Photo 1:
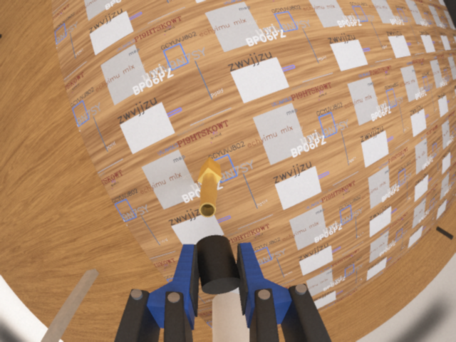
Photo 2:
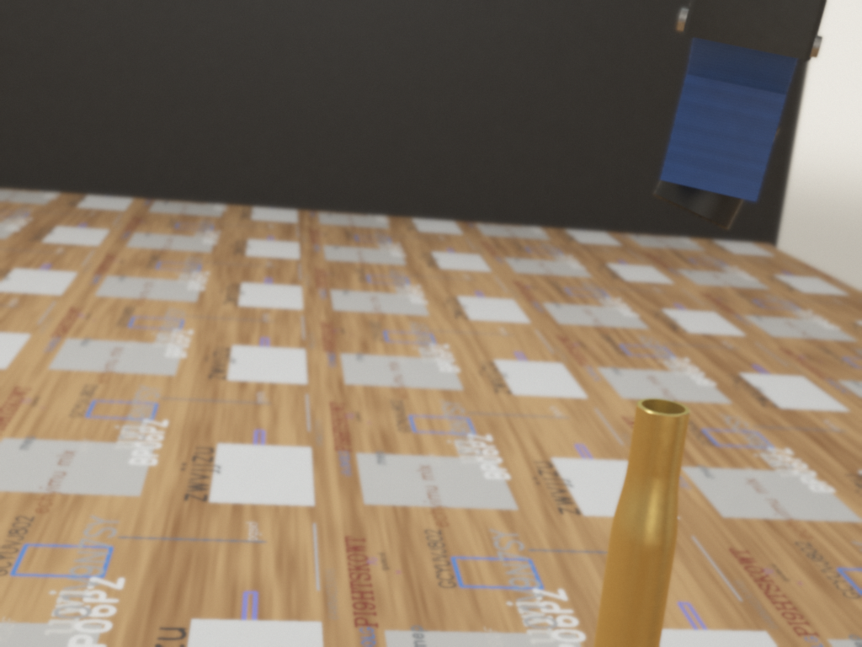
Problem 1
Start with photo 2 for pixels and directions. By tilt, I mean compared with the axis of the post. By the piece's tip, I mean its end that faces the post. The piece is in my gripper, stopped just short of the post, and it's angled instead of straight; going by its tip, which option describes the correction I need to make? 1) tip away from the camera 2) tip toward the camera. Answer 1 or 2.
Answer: 1

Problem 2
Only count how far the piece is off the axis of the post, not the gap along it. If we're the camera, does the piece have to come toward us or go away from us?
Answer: toward us

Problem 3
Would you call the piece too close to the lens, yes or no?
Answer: No

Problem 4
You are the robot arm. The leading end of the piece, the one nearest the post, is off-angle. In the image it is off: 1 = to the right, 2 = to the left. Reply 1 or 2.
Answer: 2

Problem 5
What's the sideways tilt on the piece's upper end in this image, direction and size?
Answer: Right, 18°

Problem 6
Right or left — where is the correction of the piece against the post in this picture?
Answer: Right

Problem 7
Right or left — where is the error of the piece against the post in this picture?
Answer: Left

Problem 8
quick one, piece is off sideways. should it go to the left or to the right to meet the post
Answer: to the right
